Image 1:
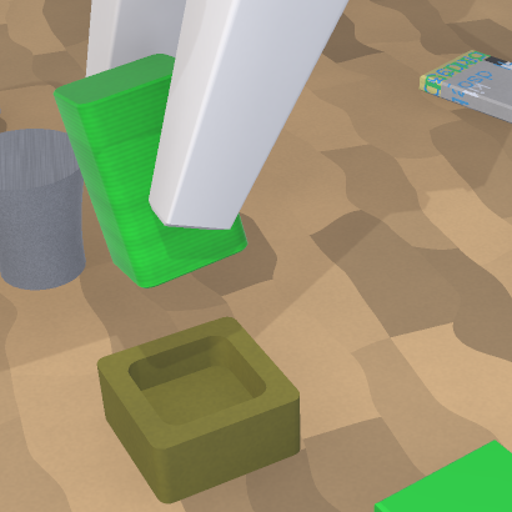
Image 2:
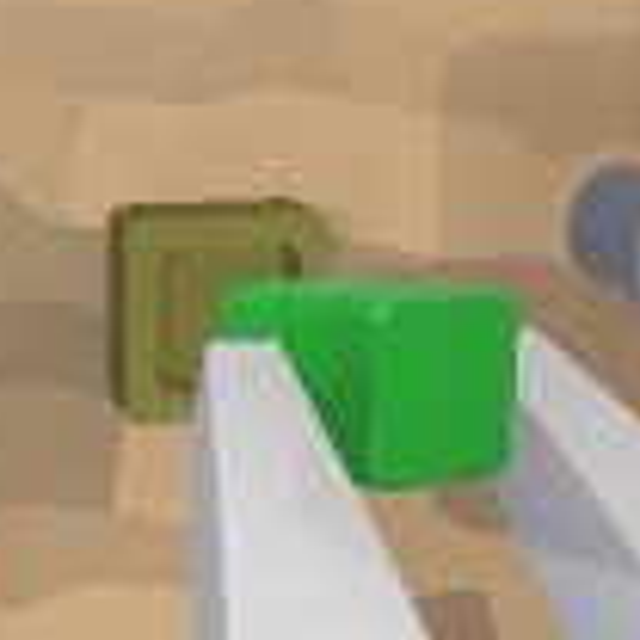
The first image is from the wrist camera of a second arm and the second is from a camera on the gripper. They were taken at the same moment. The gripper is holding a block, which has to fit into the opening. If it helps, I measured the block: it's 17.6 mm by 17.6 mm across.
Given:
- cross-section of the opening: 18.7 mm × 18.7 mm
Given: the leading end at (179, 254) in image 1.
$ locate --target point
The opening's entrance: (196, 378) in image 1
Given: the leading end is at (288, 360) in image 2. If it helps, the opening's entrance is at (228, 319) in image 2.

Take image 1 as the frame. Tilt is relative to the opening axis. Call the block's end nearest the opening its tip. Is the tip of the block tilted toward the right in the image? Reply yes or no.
yes
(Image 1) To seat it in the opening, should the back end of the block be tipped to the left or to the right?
right
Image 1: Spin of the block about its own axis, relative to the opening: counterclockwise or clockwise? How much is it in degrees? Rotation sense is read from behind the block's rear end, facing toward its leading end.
clockwise, 3°
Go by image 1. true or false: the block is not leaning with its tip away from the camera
true
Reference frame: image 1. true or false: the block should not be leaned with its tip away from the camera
false
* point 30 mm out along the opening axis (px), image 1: (183, 222)
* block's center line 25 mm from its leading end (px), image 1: (127, 93)
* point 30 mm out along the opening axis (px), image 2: (303, 383)
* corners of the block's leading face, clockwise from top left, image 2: (220, 283), (355, 275), (351, 432), (217, 448)
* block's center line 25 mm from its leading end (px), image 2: (434, 388)
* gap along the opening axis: 24.8 mm
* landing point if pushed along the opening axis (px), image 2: (228, 311)
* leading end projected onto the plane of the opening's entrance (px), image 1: (190, 380)
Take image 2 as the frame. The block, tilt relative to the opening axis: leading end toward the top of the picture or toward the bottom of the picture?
down
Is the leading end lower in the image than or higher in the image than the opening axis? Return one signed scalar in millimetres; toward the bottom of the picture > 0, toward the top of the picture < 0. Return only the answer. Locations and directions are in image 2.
-1.1
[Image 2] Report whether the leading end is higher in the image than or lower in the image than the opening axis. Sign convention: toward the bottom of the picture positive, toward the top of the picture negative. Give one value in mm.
-1.1
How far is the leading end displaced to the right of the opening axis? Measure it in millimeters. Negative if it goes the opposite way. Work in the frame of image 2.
-0.1
